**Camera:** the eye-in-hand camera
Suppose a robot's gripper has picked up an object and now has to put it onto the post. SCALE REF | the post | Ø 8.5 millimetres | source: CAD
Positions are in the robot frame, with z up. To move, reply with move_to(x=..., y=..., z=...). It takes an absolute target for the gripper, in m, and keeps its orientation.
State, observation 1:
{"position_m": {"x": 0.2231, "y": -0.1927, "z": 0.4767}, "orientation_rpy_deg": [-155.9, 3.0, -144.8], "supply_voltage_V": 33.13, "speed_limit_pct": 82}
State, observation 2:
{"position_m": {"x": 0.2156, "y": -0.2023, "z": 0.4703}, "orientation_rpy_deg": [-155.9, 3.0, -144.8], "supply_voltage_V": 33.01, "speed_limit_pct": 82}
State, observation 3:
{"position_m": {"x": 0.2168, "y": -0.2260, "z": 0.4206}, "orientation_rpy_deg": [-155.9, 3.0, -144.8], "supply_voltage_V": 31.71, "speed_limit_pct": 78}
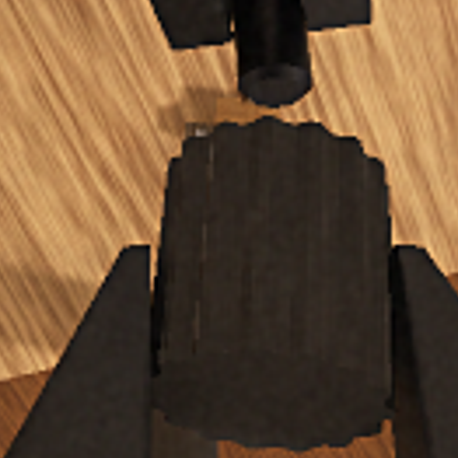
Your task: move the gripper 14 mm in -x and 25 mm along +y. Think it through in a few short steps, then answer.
Now at {"x": 0.2168, "y": -0.2260, "z": 0.4206}
Move by {"x": -0.0140, "y": 0.0250, "z": 0.0000}
x: 0.2168 - 0.0140 = 0.2028
y: -0.2260 + 0.0250 = -0.2010
z: 0.4206 + 0.0000 = 0.4206
So: move_to(x=0.2028, y=-0.2010, z=0.4206)
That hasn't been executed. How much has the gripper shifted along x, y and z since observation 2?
{"x": 0.0012, "y": -0.0237, "z": -0.0497}
